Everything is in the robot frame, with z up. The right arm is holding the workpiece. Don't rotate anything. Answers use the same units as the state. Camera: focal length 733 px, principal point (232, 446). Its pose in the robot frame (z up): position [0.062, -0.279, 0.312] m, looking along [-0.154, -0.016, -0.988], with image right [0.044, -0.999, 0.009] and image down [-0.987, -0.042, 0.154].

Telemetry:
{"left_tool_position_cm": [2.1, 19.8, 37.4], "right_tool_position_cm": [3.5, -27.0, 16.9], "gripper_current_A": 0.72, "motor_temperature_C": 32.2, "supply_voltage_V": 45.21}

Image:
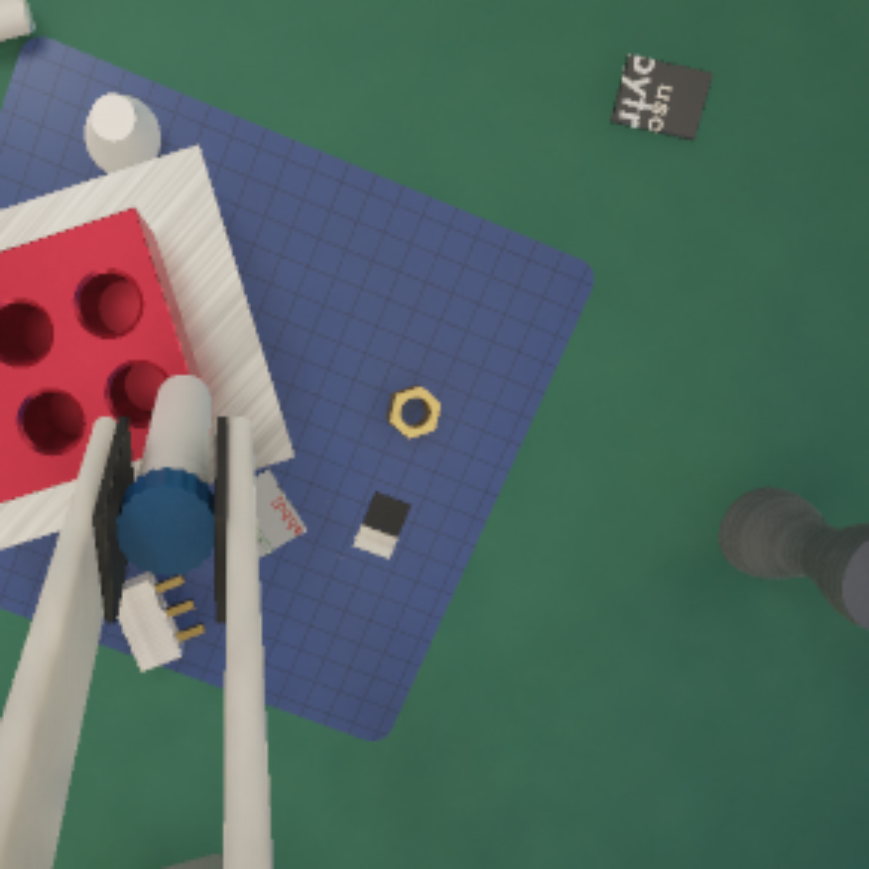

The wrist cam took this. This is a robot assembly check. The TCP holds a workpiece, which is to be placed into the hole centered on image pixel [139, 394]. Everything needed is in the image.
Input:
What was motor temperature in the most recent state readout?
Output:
32.2 C

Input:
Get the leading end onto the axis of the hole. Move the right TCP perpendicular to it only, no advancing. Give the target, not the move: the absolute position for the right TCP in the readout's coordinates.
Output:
[3.5, -25.8, 16.9]
